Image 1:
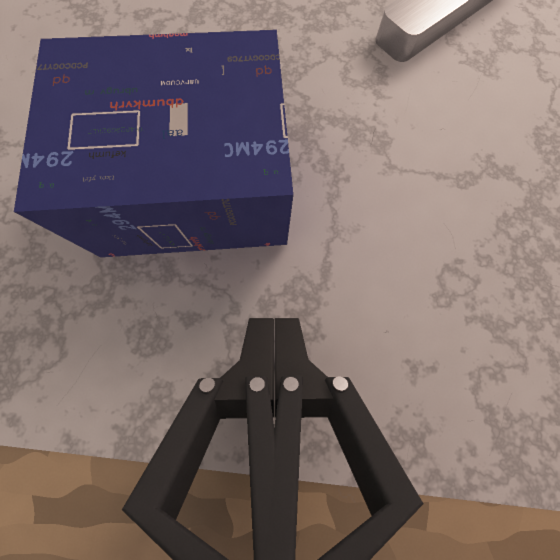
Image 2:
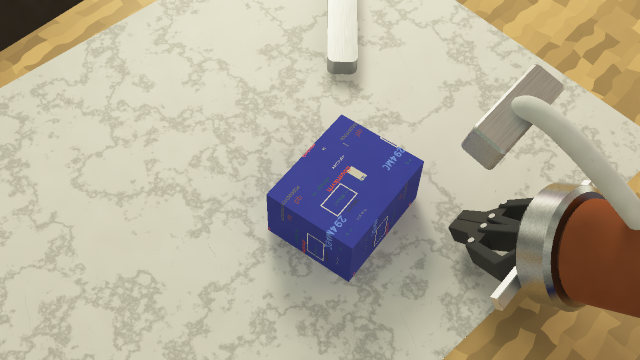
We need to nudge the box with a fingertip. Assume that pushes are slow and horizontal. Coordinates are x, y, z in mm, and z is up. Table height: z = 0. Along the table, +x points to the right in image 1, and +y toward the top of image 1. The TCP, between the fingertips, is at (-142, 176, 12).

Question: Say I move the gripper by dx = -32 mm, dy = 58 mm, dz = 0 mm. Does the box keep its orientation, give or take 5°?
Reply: Yes.

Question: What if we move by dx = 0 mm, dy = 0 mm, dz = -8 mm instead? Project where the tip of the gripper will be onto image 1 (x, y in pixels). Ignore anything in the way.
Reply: (274, 330)
